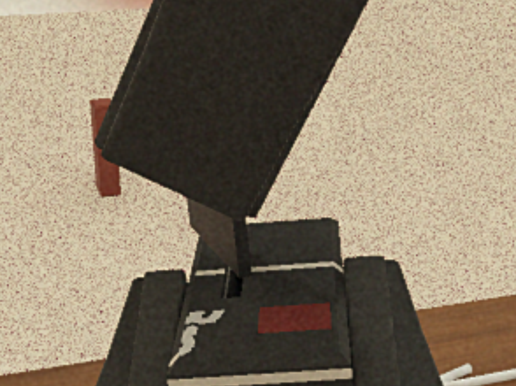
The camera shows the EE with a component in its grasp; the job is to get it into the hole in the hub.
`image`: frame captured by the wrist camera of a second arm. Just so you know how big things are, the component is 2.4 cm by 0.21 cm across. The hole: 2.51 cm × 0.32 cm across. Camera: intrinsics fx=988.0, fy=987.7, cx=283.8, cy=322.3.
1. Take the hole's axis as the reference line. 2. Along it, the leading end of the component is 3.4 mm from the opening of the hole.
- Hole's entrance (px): (235, 263)
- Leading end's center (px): (219, 250)
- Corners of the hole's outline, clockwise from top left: (230, 234), (248, 232), (241, 297), (220, 298)
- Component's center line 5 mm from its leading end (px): (215, 221)
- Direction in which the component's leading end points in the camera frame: [0.08, 0.88, 0.47]
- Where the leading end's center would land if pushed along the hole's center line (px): (221, 269)
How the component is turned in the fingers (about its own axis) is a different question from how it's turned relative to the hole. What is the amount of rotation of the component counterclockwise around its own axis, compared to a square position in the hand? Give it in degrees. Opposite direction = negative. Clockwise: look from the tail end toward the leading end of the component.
24
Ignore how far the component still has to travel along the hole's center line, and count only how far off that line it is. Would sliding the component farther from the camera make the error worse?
No
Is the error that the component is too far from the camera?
No
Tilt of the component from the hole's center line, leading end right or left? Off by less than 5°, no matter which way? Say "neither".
neither
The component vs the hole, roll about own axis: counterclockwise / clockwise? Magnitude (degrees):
24° counterclockwise
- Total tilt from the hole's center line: 0°
